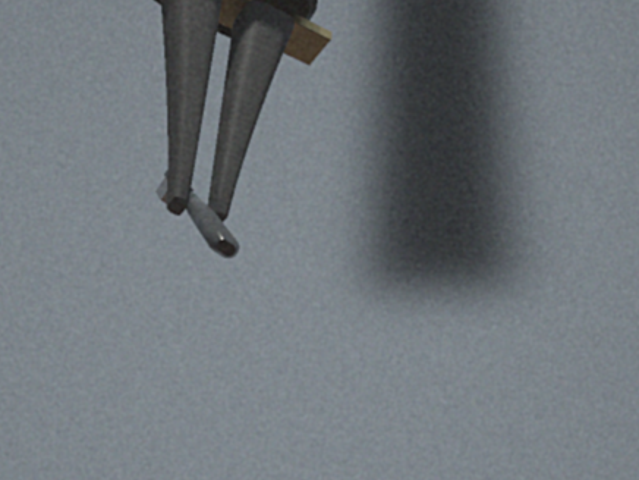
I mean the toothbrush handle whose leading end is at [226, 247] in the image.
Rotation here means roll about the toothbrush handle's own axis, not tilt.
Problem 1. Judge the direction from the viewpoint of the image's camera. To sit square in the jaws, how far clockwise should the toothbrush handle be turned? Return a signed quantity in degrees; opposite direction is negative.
-14
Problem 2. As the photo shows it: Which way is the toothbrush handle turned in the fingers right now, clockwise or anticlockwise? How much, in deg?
14° clockwise
